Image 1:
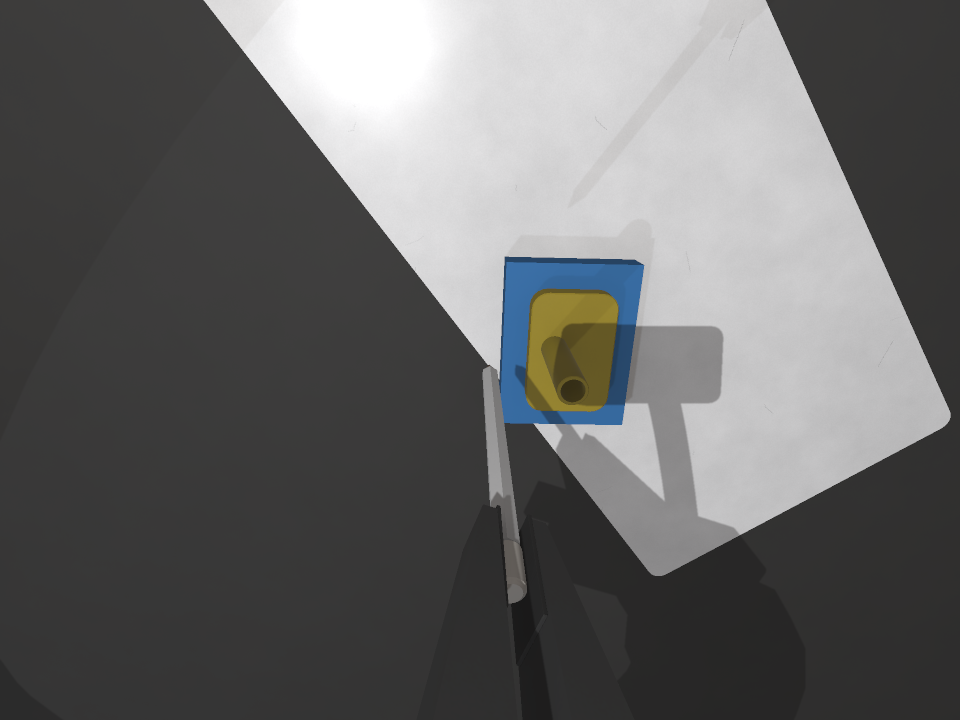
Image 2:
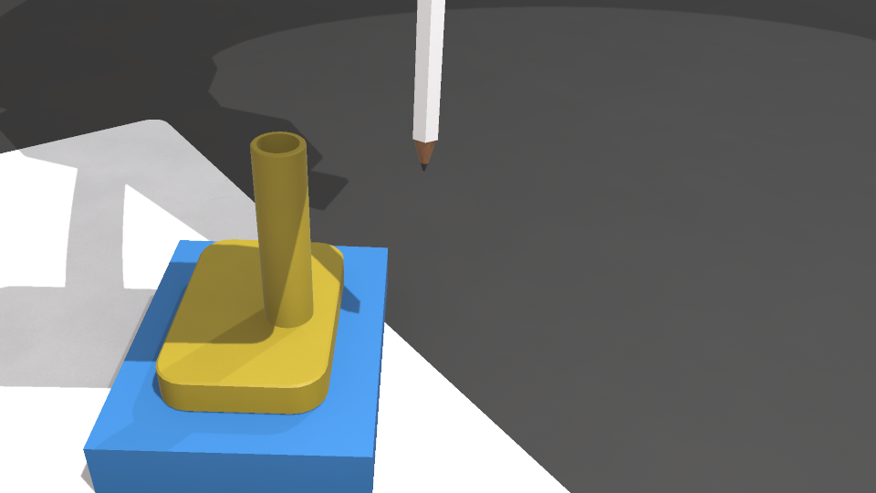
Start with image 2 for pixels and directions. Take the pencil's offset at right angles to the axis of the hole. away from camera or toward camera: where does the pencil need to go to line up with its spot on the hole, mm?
away from camera, 16.3 mm
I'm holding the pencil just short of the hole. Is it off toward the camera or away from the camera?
It's off toward the camera.
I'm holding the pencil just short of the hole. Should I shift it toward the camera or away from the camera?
I should shift it away from the camera.
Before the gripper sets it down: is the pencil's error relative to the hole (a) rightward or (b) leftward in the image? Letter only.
a
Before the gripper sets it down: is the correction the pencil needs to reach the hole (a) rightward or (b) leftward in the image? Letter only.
b
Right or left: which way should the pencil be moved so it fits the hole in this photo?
left
